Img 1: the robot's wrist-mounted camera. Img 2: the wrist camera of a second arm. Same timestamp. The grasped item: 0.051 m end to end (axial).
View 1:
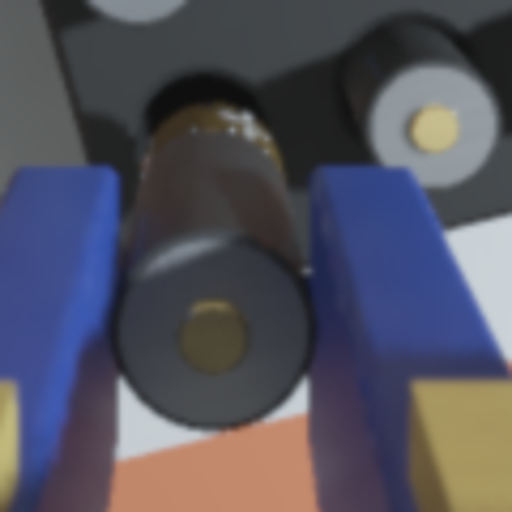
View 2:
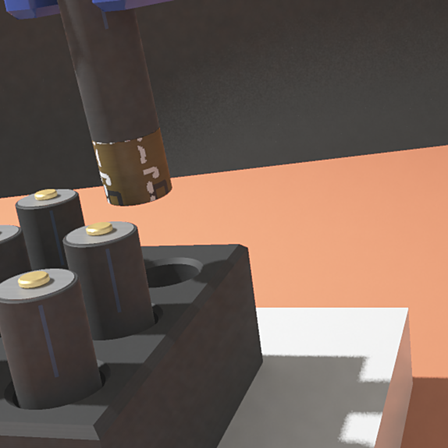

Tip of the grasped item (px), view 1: x=211, y=170
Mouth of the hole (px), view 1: x=203, y=140
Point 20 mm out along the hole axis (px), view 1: x=201, y=192
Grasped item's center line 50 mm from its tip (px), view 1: x=213, y=333
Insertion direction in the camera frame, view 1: [0.00, -0.14, 0.99]
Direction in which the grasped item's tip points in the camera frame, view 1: [0.00, -0.06, 1.00]
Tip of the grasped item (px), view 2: x=140, y=195
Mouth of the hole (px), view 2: x=163, y=272
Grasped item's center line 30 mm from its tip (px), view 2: x=108, y=55
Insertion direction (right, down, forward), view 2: [0.12, 0.92, 0.37]
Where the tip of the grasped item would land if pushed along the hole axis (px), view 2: x=154, y=274
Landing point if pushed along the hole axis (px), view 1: x=212, y=124
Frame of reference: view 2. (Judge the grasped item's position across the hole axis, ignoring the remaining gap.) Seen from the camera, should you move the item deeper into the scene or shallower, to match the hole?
Deeper
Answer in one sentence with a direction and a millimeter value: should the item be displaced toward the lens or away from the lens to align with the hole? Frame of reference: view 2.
It should be displaced 0.8 mm away from the lens.
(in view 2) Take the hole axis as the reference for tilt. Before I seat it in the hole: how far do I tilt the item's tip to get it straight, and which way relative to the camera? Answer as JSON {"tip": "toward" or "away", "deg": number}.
{"tip": "toward", "deg": 3}
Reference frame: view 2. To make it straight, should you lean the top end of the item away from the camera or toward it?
away
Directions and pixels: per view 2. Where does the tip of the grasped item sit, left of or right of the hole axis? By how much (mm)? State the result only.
Left, 2.1 mm
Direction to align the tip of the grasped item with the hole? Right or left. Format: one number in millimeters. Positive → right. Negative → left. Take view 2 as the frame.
2.1
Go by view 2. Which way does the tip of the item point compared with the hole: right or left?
Right
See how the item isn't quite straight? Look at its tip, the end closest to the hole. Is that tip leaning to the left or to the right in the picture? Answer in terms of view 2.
Right
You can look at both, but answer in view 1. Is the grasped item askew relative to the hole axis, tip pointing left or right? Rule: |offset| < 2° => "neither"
neither
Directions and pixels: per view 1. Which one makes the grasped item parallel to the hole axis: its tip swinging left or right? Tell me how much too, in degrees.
0°
